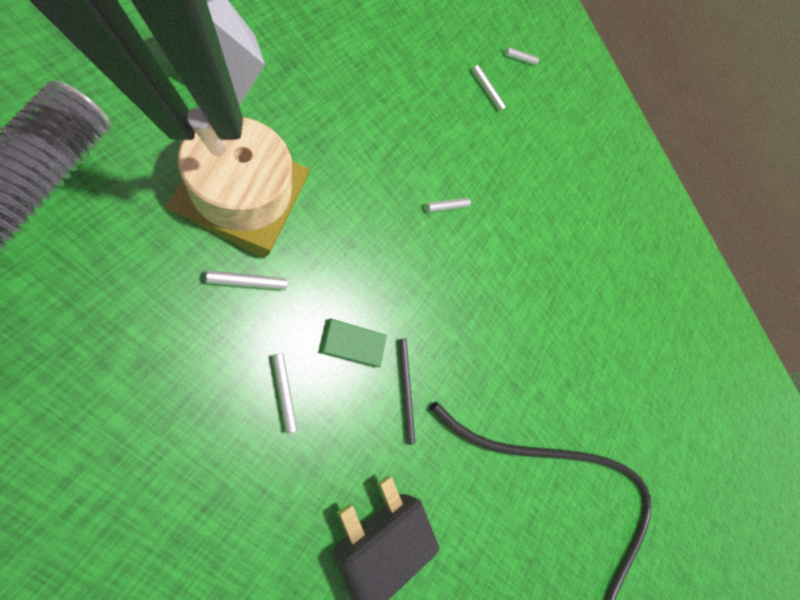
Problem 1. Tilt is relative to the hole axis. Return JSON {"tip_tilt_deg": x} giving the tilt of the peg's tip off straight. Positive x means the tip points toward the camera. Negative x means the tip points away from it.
{"tip_tilt_deg": -21}

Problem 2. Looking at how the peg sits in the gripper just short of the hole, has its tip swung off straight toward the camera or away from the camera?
Its tip has swung 21° away from the camera.

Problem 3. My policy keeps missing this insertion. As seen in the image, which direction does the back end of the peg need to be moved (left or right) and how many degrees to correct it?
Right, 4 degrees

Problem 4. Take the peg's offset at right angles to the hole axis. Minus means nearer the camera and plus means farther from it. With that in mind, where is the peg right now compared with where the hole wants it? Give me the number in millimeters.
-5.8 mm

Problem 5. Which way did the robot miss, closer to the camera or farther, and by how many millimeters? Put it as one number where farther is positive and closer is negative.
-5.8 mm

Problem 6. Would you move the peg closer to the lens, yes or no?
No

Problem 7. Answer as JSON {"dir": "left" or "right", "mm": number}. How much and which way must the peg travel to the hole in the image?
{"dir": "right", "mm": 8.2}

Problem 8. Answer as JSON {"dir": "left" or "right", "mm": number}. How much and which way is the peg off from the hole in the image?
{"dir": "left", "mm": 8.2}
